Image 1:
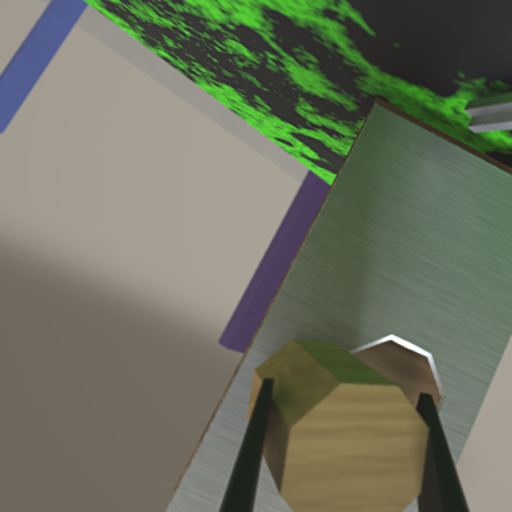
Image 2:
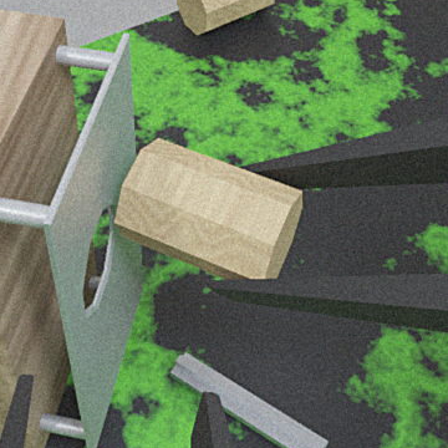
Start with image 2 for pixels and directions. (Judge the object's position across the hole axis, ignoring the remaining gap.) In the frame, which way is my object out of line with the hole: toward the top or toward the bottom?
top
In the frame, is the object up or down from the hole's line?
It's up from the line in the frame.
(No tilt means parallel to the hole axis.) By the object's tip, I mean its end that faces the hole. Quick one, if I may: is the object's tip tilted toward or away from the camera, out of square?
Away
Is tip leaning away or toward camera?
away
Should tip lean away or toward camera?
toward
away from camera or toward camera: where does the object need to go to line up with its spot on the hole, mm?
toward camera, 5.8 mm
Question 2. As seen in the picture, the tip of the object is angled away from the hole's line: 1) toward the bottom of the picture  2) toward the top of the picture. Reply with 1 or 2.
2
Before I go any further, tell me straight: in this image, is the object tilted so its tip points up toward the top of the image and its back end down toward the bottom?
Yes
